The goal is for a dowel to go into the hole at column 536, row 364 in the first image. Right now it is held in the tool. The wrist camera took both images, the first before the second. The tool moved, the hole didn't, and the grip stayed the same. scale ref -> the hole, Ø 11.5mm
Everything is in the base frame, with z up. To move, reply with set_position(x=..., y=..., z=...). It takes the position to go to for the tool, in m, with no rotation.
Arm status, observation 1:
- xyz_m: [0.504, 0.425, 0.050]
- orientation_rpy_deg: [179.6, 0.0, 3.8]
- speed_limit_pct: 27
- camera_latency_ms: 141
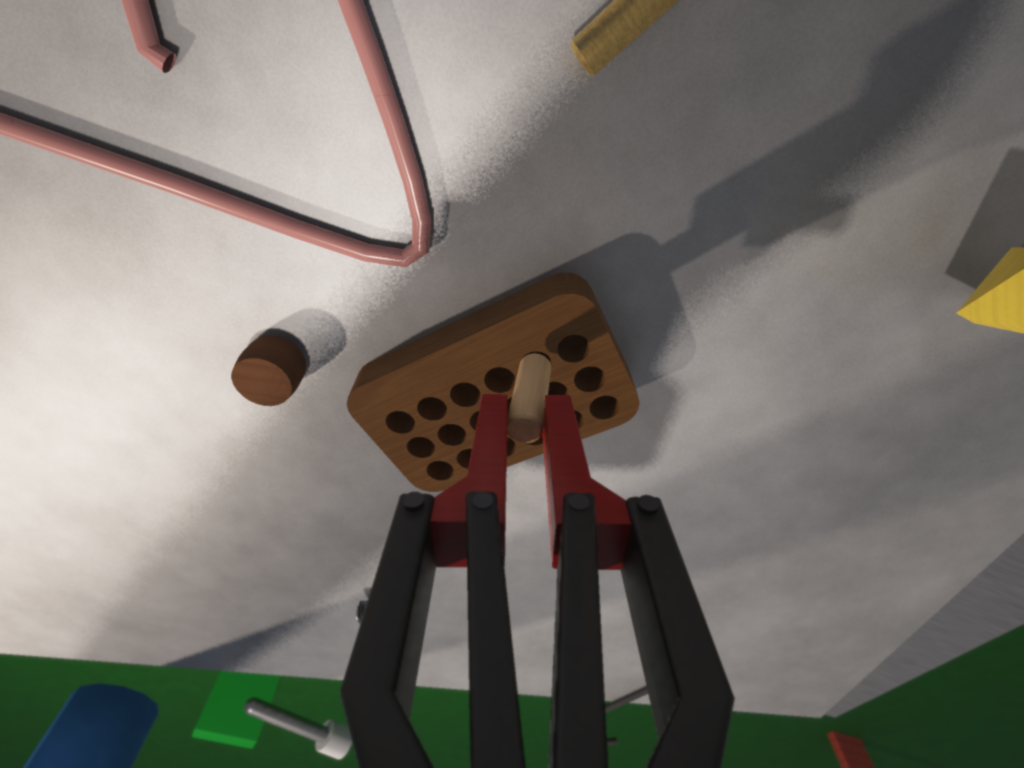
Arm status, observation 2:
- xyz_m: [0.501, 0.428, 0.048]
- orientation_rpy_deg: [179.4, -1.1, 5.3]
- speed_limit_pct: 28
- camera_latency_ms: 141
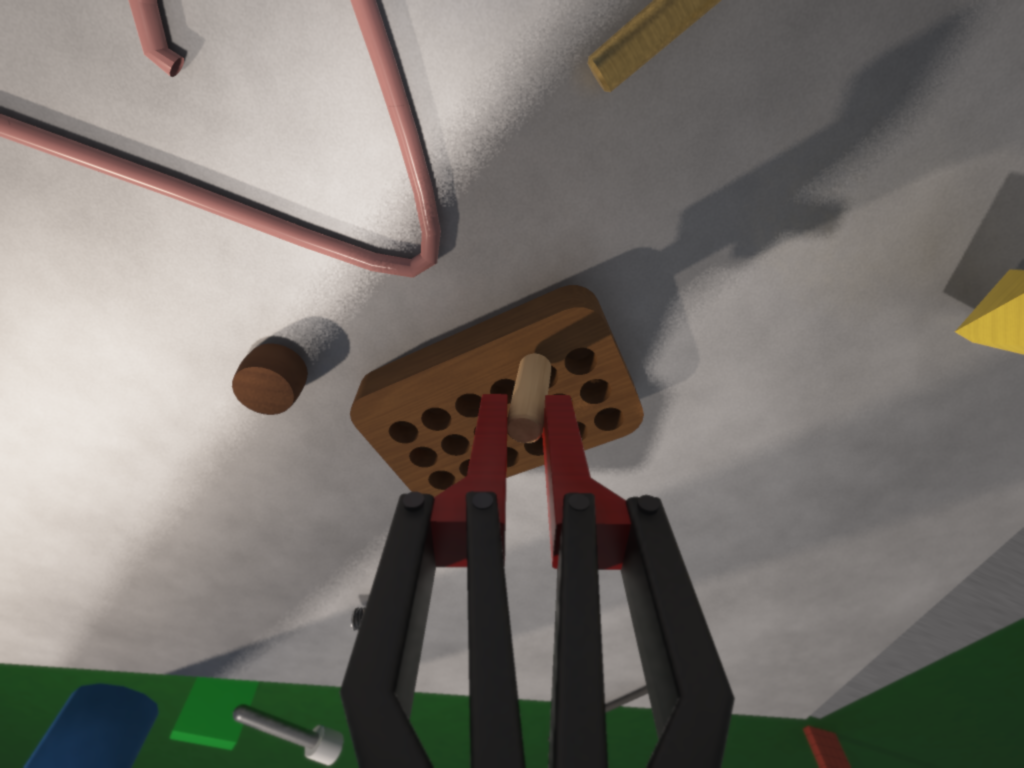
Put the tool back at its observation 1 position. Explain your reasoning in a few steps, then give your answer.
Now at [0.501, 0.428, 0.048]
Move by [0.003, -0.003, 0.002]
x: 0.501 + 0.003 = 0.504
y: 0.428 - 0.003 = 0.425
z: 0.048 + 0.002 = 0.050
Final answer: set_position(x=0.504, y=0.425, z=0.050)
